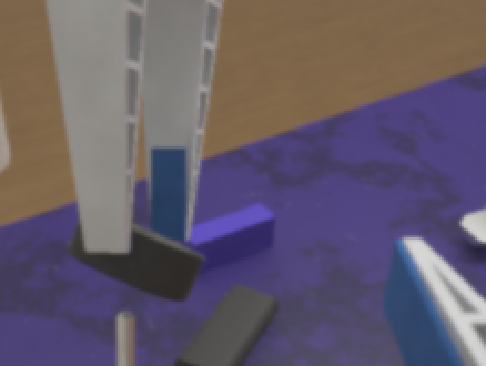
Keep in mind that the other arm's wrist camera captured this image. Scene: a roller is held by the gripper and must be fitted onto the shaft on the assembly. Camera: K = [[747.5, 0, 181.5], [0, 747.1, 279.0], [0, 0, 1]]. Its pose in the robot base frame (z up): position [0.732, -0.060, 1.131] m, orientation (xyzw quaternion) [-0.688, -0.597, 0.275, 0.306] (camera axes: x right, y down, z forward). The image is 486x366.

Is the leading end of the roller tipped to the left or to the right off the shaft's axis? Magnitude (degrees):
23.4 deg left
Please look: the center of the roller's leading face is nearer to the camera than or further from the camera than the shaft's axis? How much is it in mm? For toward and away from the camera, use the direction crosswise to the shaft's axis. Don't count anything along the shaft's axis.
Hard to tell from this view: probably between 7.0 mm nearer and 11.0 mm further. A closer look or another angle would help.
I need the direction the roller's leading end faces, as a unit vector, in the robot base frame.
[0.47, -0.48, -0.74]
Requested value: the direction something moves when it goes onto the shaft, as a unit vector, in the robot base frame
[0.55, -0.09, -0.83]
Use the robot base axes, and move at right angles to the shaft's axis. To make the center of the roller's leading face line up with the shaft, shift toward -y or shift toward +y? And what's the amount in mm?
0.2 mm -y
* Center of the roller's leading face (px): (126, 275)
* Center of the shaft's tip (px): (126, 312)
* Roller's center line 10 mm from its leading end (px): (138, 248)
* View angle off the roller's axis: 83.4 deg
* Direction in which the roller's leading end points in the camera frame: [-0.40, 0.91, 0.09]
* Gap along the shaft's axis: 11.9 mm
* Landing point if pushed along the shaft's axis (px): (126, 311)
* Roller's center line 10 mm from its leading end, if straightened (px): (126, 246)
